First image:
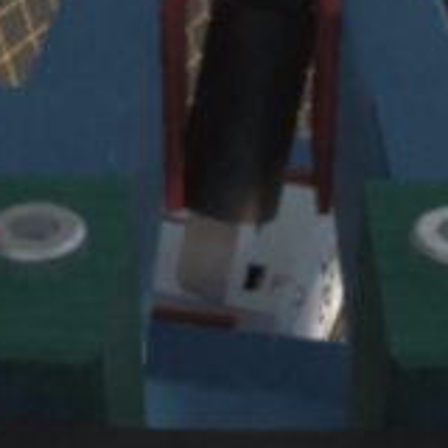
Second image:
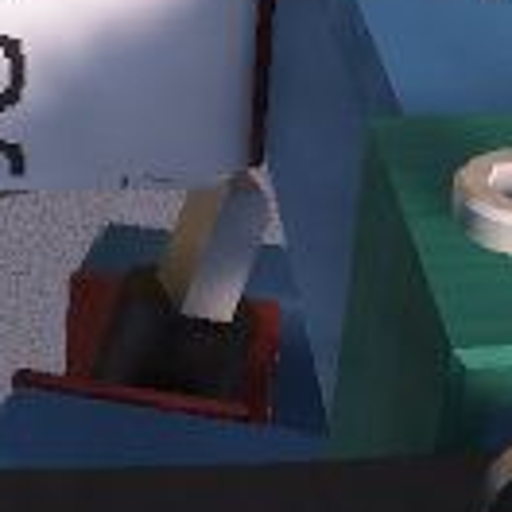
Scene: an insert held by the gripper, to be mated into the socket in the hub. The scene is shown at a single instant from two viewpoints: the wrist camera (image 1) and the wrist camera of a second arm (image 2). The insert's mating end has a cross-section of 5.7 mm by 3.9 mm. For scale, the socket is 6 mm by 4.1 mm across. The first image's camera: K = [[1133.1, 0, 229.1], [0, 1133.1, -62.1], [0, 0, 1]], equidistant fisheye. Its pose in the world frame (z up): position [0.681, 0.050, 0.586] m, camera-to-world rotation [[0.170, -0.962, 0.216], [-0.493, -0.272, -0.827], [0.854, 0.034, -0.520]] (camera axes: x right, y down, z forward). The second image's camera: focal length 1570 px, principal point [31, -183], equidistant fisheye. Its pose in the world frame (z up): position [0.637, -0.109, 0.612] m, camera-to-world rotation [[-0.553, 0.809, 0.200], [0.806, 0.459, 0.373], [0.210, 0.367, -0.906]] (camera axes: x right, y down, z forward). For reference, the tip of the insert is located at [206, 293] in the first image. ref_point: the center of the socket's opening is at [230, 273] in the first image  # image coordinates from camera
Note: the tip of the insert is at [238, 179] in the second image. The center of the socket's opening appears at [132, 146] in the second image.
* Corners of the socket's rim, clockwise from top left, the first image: [209, 257], [263, 267], [251, 289], [196, 278]
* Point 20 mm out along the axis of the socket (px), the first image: [229, 106]
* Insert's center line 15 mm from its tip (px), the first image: [236, 151]
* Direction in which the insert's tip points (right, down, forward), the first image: [-0.19, 0.98, 0.08]
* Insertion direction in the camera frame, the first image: [0.00, 0.94, 0.34]
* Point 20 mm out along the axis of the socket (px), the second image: [125, 389]
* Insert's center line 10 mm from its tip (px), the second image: [190, 305]
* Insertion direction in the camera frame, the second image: [0.00, -0.97, -0.24]
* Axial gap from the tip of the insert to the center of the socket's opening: 3 mm
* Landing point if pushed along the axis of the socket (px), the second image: [240, 145]
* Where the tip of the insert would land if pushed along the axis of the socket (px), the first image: [207, 313]
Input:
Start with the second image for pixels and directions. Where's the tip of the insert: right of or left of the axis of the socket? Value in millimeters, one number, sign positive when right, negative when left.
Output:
7
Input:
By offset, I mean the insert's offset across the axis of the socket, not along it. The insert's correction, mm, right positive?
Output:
-7 mm
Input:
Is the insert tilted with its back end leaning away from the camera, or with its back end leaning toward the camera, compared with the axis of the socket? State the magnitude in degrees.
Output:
8 degrees toward
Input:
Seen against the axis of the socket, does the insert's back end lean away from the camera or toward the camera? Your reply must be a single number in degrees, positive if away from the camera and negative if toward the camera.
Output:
-8
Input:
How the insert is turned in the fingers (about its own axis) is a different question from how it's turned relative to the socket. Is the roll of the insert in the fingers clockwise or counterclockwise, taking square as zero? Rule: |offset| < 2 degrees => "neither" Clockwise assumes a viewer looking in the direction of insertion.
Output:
Clockwise
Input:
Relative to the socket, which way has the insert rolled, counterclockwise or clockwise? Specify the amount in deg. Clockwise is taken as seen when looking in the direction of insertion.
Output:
12 degrees clockwise
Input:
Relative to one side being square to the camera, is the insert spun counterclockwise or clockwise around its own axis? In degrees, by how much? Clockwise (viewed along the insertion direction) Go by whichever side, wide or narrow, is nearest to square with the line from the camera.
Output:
27 degrees clockwise
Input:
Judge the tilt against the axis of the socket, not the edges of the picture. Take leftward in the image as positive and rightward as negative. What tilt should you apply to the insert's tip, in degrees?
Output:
17°
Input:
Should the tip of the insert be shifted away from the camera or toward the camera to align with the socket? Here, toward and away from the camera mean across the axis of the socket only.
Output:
Toward
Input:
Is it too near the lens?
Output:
No
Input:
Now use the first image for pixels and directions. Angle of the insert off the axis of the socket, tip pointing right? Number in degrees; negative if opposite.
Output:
-12
